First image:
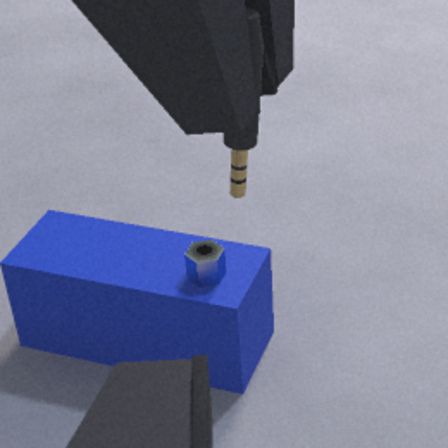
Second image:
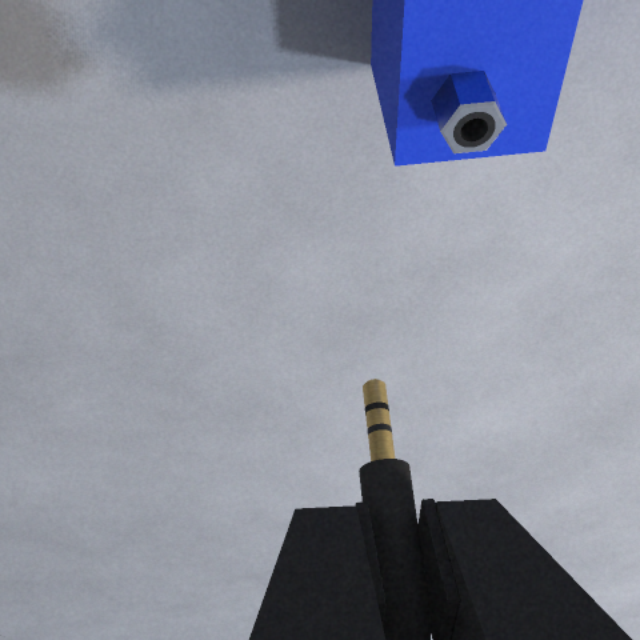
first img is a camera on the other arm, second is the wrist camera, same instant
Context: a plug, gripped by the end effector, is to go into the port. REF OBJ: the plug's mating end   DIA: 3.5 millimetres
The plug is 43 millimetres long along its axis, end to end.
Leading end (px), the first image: [237, 195]
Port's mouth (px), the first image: [204, 250]
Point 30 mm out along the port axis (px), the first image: [195, 149]
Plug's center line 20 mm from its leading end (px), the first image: [241, 116]
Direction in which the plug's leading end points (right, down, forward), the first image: [-0.08, 0.78, 0.62]
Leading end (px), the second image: [373, 382]
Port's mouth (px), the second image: [474, 129]
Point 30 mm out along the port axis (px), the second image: [521, 271]
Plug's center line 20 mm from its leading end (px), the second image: [389, 508]
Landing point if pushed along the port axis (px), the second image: [347, 229]
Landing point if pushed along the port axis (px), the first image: [244, 311]
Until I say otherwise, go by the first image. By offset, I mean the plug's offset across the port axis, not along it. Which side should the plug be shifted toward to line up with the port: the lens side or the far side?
the far side
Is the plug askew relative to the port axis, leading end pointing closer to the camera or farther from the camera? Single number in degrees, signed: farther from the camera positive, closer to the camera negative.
4
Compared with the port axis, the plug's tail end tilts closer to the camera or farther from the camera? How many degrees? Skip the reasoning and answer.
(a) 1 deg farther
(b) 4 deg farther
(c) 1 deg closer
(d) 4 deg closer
d
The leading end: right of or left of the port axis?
Right
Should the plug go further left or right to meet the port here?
left
